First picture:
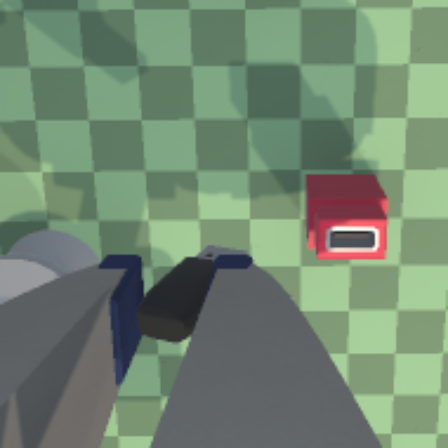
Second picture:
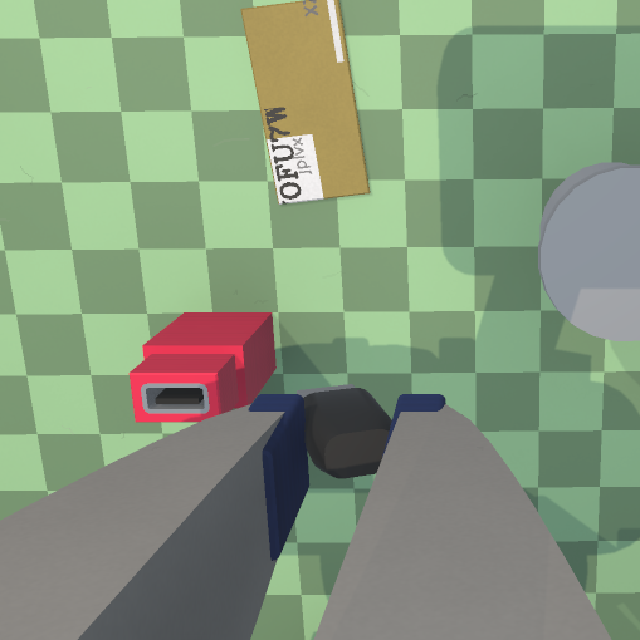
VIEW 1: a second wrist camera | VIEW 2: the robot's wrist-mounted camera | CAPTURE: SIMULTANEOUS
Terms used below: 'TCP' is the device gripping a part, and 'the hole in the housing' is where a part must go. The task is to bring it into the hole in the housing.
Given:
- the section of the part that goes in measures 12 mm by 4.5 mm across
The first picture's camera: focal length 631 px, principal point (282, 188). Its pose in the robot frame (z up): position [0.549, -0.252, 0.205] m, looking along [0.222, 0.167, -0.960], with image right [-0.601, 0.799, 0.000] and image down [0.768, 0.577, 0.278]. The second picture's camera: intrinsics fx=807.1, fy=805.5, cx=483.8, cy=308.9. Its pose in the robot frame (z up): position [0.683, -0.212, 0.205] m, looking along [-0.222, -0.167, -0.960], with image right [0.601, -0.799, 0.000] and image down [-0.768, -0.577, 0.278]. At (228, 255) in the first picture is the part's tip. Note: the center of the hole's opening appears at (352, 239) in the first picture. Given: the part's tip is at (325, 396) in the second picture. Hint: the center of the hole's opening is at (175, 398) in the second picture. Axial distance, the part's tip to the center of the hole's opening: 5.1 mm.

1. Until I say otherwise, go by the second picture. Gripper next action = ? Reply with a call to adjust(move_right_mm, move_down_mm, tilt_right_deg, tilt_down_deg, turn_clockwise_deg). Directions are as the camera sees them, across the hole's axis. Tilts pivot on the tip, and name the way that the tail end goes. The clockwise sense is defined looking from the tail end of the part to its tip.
adjust(-34.0, 2.5, -21, 5, 0)
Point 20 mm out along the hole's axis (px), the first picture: (360, 268)
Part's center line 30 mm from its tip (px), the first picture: (172, 311)
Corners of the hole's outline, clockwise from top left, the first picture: (329, 231), (375, 231), (374, 248), (329, 248)
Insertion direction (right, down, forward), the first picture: [0.00, -0.28, 0.96]
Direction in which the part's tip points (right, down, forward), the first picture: [0.35, -0.34, 0.87]
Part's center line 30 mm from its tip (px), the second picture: (354, 443)
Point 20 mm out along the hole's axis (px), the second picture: (137, 437)
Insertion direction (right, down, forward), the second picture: [0.00, -0.28, 0.96]
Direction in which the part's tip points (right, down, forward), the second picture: [-0.35, -0.18, 0.92]
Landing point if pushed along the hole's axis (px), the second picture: (329, 388)
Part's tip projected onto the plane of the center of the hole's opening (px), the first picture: (229, 248)
